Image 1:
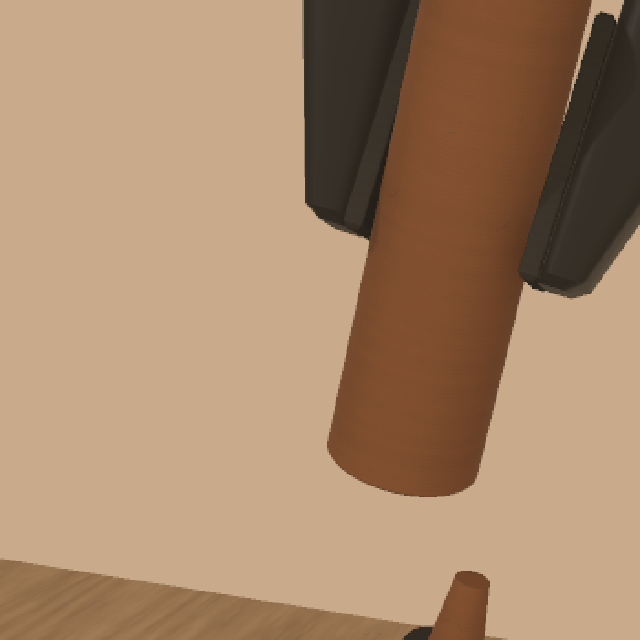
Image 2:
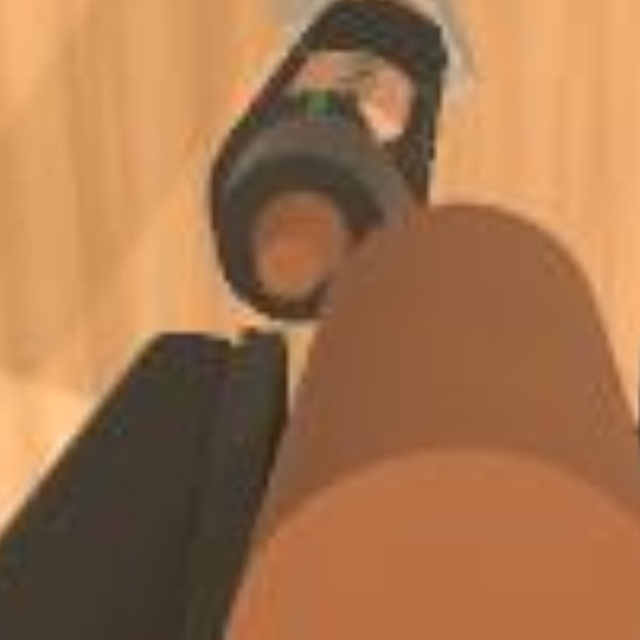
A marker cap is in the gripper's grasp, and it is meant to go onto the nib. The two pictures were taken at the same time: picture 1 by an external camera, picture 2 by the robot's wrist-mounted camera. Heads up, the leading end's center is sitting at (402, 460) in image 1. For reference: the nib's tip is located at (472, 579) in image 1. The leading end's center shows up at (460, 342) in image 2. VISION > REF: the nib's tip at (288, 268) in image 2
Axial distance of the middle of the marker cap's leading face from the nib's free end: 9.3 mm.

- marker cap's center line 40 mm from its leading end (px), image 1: (487, 82)
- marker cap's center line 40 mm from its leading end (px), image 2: (460, 573)
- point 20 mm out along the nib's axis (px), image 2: (254, 353)
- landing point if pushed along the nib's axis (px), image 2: (462, 304)
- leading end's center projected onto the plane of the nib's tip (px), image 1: (382, 542)

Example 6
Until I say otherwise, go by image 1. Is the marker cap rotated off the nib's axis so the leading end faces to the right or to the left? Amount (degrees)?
right, 0.8 deg

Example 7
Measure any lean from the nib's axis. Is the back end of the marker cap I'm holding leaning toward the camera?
Yes.

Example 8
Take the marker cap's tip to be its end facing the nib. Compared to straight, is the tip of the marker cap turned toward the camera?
No

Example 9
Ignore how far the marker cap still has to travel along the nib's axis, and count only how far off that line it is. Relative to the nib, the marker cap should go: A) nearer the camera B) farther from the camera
A

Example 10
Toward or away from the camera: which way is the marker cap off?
Away from the camera

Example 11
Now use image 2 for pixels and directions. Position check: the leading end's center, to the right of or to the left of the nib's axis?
right

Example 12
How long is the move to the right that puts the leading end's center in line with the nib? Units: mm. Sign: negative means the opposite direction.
-9.9
